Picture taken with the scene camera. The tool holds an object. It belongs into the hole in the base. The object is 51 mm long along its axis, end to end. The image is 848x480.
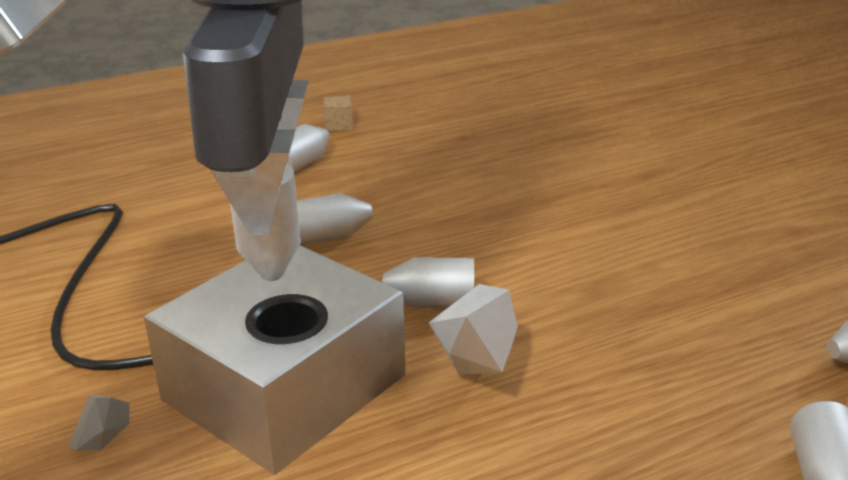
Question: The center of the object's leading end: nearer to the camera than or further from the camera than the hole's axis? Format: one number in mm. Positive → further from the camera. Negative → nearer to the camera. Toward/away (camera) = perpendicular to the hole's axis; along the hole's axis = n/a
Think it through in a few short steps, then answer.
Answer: Tip at x=272, y=275, hole at x=286, y=317
Gap along the axis ≈ 22.5 mm
Pushed straight in, it lands at x=277, y=316
Its miss has a component of 2.0 px further from the camera
Scale that way ≈ 1.23 px/mm
Offset = 2.0 / 1.23 = 1.6 mm
Answer: 1.6
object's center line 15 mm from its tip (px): x=269, y=247
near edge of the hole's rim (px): x=288, y=335
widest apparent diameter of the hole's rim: 62 px
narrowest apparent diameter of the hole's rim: 35 px
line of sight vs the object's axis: 58°
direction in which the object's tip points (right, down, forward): [0.02, 0.86, 0.51]
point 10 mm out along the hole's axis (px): x=284, y=299
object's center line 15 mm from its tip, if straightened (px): x=269, y=247
